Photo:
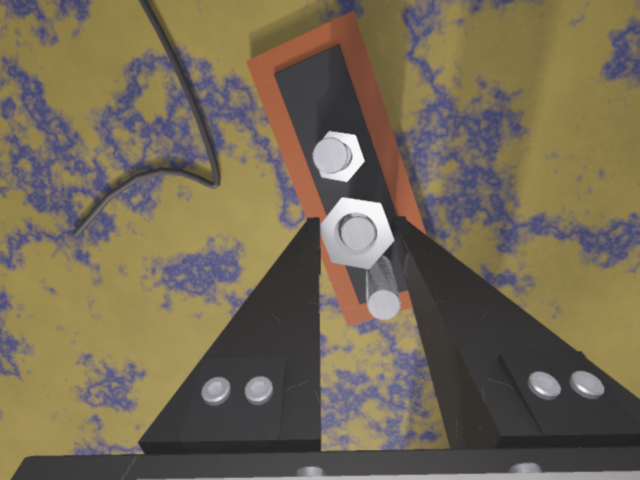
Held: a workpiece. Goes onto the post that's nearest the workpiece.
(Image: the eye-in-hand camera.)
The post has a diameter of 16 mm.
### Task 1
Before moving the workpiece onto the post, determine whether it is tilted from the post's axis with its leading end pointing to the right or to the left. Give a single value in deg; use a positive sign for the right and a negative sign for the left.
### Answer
3
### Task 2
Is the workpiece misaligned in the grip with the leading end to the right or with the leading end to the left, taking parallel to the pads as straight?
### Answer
right
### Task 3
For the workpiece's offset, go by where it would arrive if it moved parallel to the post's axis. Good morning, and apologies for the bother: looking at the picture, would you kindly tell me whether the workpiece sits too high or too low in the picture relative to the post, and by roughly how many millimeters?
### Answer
Too high, by 3 mm
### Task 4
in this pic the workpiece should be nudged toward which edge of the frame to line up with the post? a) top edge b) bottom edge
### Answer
b
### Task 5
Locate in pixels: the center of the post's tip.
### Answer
(357, 233)
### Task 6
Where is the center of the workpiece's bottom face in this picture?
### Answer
(357, 229)
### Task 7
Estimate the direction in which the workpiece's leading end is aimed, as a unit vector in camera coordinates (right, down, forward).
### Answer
[0.17, -0.14, 0.98]
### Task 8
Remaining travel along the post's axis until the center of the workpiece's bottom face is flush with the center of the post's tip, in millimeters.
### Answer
Unclear from nearly end-on: roughly 6 to 23 mm. A look from the side would help.
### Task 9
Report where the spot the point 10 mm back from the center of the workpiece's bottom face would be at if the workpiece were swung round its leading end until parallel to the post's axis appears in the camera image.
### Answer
(357, 234)
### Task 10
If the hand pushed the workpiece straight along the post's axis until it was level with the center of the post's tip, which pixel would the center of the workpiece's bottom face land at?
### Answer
(358, 226)
